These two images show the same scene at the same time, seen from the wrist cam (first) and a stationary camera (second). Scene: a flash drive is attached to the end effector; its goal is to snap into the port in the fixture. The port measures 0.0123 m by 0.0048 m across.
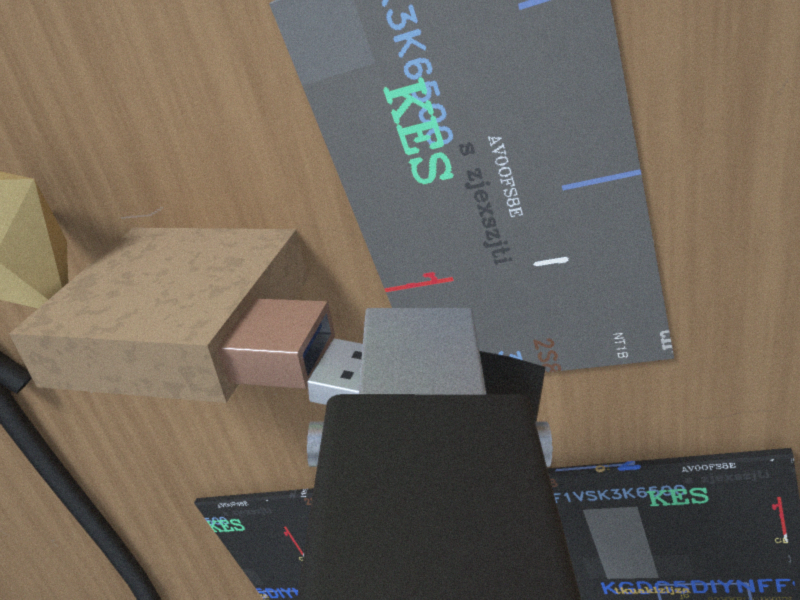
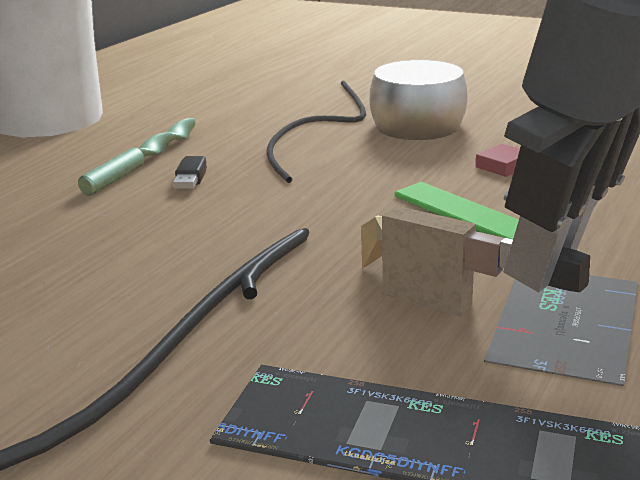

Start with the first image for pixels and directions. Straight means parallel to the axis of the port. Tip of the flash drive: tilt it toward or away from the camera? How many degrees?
Away, 2°
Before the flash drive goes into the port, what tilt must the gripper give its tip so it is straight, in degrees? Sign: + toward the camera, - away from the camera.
-2°
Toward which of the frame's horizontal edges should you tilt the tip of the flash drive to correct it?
Toward the bottom edge
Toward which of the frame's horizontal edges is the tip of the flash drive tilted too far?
Toward the top edge
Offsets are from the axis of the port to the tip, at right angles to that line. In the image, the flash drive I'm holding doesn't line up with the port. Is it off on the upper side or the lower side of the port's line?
lower
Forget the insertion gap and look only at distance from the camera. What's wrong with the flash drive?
Too close to the camera.
